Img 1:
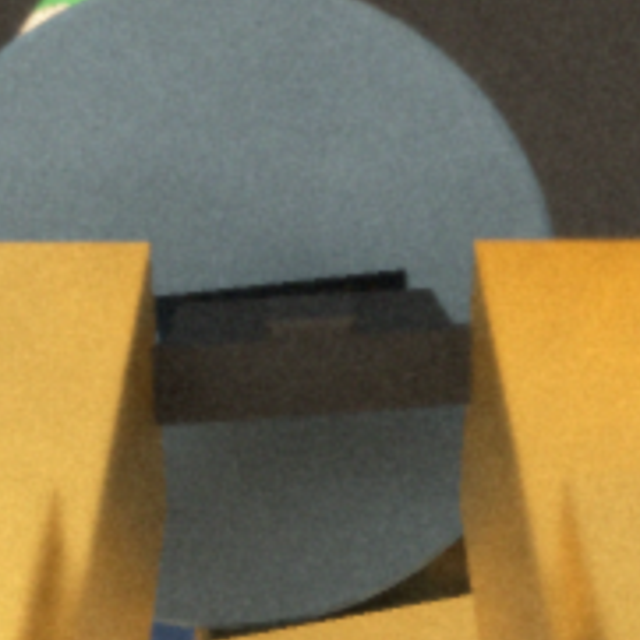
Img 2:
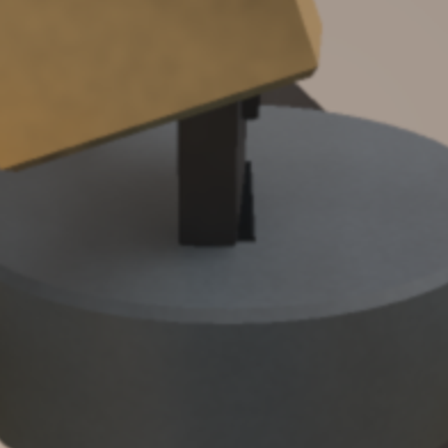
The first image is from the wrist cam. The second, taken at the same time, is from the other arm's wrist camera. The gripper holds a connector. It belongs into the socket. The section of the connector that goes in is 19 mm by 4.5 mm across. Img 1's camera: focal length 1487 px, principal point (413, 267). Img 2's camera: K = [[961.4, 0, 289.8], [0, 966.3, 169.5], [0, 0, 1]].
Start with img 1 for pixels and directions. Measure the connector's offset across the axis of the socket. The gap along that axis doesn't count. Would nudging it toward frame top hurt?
No

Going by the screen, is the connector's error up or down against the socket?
The error is down on the screen.

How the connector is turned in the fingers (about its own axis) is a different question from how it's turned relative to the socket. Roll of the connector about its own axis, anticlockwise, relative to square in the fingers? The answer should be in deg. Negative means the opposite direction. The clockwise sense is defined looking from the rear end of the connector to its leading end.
3

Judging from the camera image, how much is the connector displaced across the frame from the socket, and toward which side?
2 mm toward the right

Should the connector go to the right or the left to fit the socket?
It should go to the left.

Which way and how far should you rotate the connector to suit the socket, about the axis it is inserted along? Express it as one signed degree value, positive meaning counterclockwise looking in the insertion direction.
+3°

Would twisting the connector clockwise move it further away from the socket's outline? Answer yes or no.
Yes

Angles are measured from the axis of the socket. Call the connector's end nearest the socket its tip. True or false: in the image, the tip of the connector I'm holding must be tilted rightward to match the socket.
True

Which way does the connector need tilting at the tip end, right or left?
Right
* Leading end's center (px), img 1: (307, 324)
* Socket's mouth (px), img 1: (283, 313)
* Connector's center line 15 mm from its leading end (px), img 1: (312, 366)
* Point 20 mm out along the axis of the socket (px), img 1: (275, 374)
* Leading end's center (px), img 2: (215, 199)
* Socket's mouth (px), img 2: (226, 197)
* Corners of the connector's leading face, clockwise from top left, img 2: (199, 158), (245, 159), (235, 249), (178, 247)
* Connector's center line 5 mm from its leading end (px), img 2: (216, 145)
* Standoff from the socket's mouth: 1 mm
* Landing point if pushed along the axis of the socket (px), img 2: (215, 204)
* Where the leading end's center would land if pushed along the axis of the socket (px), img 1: (307, 322)
